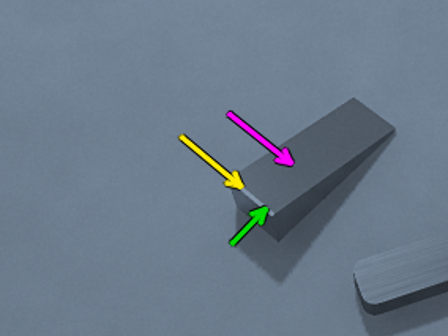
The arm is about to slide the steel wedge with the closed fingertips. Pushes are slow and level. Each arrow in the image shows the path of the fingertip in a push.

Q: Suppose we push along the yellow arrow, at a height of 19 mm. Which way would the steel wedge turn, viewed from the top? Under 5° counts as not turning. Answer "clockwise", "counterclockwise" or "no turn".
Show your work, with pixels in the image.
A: The push goes from (181, 137) to (240, 186).
In the image, it goes mostly right.
The center of mass is at (300, 173). Projected to the push's height, it's at (298, 162).
The push's line passes below the center of mass.
Pushing right, below the center of mass, turns it counterclockwise.
Answer: counterclockwise
